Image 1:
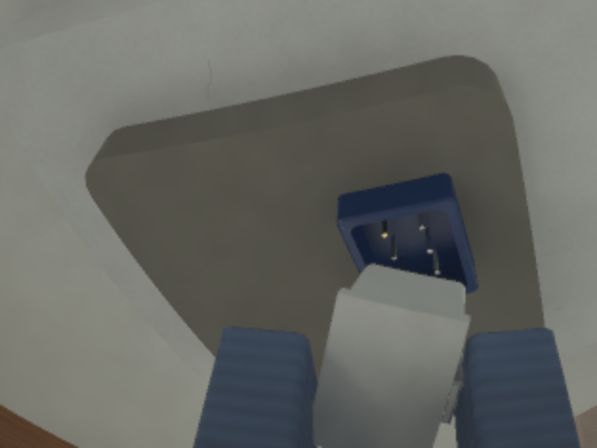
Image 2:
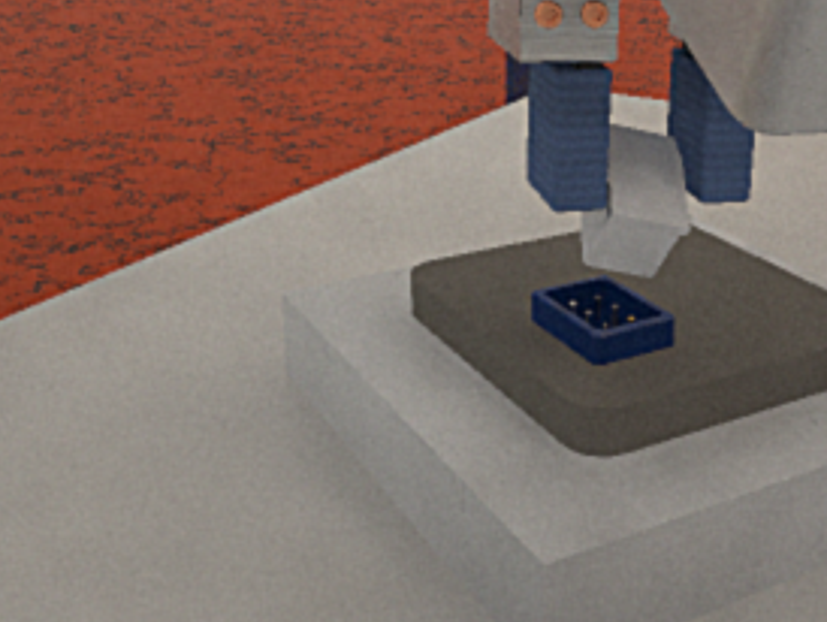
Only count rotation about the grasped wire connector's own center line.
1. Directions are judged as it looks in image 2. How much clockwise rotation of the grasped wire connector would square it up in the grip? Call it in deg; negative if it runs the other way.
-11
